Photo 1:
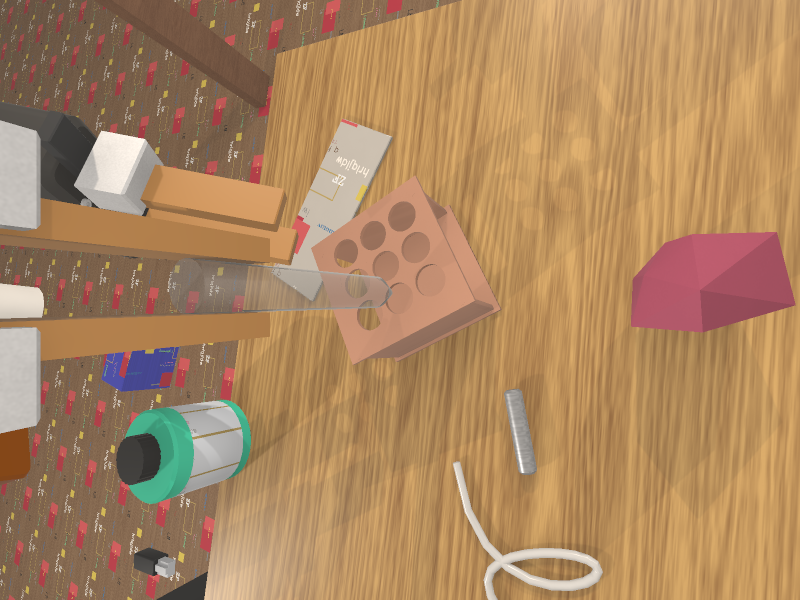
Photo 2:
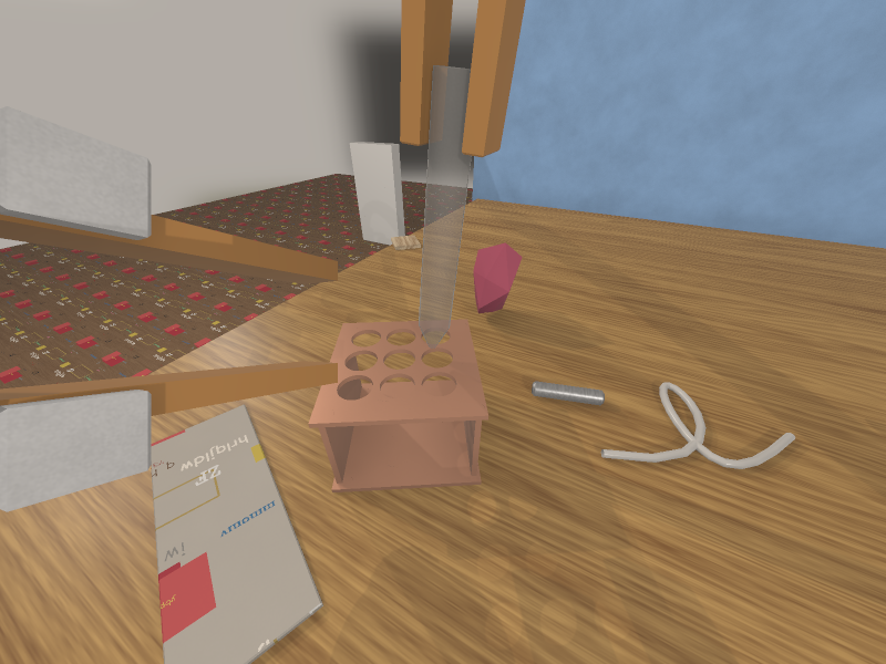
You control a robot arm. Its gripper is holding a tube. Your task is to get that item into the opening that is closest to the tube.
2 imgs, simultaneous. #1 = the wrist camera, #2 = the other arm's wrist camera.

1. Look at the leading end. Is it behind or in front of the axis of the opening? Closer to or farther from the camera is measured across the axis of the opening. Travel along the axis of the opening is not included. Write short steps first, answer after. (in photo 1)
Photo 1: leading end at (389, 292), opening at (398, 298)
Photo 2: leading end at (432, 346), opening at (437, 357)
Let g be the gap along the axis, d the offset away from photo 1's camera, and s the offset downward in photo 1
s ≈ -1.7 mm
In photo 1 it looks 5.7 mm out along the axis: 0.48 g + 0.88 d + 0.01 s = 5.7
In photo 2 it looks 6.1 mm out along the axis: 0.77 g - 0.5 d - 0.39 s = 6.1
Solving: g = 8.3 mm, d = 2.0 mm
Answer: Behind

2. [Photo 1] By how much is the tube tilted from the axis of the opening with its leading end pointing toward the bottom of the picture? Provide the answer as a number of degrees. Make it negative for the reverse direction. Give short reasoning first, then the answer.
Leading end at (389, 292)
50 mm back along its center line: (331, 290)
If it were straight, that would be at (332, 278)
The difference has a component of 12.0 px toward the bottom of the picture
At about 2.35 px/mm, that's 12.0 / 2.35 = 5.1 mm
Its tail end leans asin(5.1 / 50) = 6° that way, so its leading end points toward the top of the picture
Answer: -6

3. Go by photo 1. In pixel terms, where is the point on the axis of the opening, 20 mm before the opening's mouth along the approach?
(380, 294)

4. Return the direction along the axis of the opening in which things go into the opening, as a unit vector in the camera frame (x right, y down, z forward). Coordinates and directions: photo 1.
[0.46, 0.10, 0.88]

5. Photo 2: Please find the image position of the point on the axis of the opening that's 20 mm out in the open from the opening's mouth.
(436, 327)

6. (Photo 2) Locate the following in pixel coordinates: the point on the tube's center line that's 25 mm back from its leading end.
(435, 306)

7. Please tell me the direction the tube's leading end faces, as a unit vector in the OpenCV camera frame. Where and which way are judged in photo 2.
[-0.09, 0.79, 0.61]

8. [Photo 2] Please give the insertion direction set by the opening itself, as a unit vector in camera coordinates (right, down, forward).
[0.00, 0.82, 0.57]

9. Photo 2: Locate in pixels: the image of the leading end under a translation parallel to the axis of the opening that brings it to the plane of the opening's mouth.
(432, 358)

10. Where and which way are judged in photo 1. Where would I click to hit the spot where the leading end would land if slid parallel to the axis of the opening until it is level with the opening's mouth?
(396, 294)
